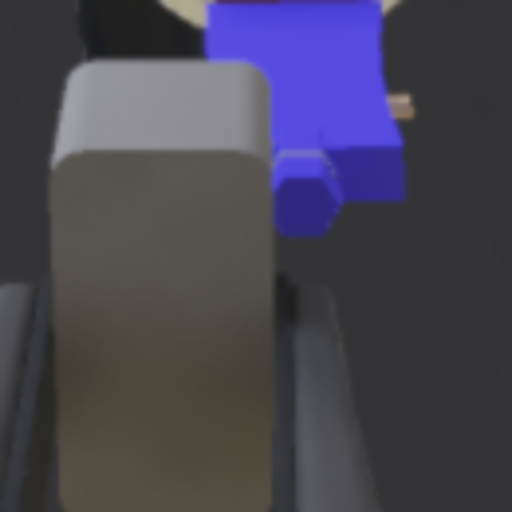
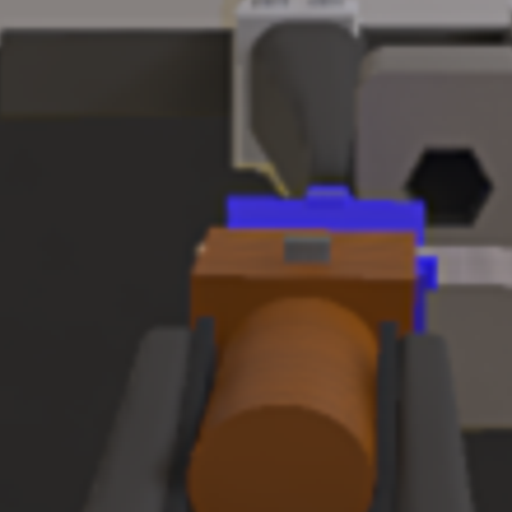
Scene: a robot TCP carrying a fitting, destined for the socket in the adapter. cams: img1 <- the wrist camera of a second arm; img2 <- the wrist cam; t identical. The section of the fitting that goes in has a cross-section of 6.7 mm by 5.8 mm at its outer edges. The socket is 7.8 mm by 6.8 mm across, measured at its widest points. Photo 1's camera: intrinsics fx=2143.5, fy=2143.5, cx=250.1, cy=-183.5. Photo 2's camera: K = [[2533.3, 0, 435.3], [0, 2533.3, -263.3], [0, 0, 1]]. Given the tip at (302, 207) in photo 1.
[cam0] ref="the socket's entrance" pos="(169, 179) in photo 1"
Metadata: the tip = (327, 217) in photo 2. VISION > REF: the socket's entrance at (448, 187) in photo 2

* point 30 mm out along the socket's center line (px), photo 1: (180, 30)
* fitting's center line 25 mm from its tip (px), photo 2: (317, 275)
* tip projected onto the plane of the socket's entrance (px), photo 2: (327, 217)
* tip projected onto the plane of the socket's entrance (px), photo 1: (302, 207)
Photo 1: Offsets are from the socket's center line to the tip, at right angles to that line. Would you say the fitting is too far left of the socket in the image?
No
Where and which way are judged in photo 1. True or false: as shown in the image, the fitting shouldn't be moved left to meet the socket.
False
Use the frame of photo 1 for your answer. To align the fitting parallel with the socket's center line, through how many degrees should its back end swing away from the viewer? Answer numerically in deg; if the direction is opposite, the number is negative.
0
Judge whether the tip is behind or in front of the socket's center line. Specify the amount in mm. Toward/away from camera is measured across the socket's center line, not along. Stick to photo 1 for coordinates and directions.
2.5 mm behind
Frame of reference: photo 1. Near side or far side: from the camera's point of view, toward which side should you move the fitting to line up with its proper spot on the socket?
Near side
